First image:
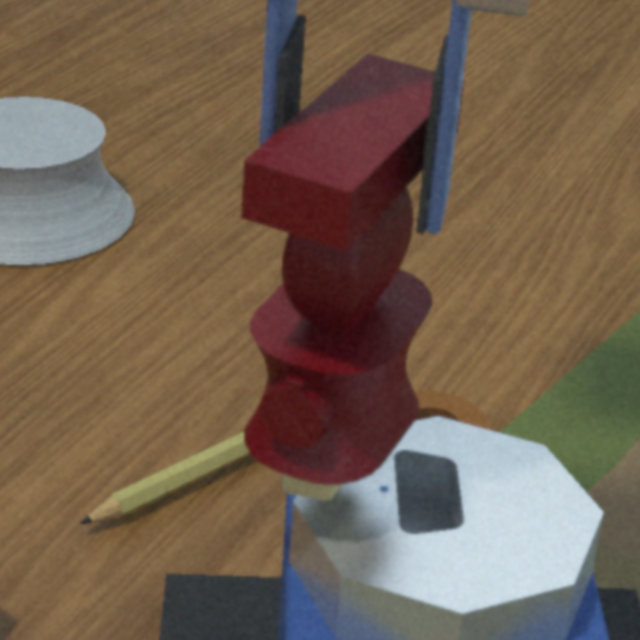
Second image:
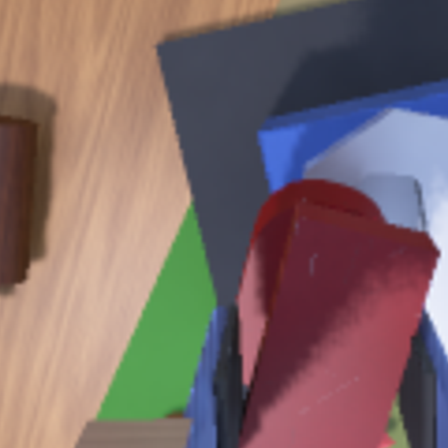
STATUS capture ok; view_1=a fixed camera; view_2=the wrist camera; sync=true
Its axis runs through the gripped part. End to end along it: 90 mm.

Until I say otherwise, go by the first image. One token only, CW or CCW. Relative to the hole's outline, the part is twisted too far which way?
CW
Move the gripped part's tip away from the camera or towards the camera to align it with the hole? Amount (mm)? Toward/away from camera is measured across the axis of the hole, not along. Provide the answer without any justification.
Away, 4 mm
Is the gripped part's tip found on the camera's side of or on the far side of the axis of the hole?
Camera's side
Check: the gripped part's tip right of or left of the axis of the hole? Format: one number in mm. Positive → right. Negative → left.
-23
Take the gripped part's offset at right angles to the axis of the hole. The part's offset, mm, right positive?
-23 mm
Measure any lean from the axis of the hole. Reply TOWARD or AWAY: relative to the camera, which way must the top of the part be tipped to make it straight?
AWAY
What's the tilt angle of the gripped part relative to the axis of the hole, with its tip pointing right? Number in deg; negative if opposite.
-1
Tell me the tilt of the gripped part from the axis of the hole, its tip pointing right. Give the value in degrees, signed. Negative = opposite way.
-1
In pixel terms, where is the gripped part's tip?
(329, 466)
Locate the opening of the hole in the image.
(428, 491)
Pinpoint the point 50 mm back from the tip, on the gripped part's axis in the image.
(345, 283)
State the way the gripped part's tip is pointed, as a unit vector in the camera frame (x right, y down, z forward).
[-0.09, 0.85, 0.52]
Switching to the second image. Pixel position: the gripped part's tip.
(311, 258)
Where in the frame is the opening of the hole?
(398, 229)
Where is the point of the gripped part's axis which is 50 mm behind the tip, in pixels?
(315, 321)
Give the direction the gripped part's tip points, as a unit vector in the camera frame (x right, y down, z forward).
[0.01, -0.29, 0.96]
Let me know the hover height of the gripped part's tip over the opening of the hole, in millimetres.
7 mm
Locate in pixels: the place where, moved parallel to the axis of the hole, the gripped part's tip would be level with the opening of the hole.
(310, 252)
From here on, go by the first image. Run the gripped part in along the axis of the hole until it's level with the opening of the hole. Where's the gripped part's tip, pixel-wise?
(327, 490)
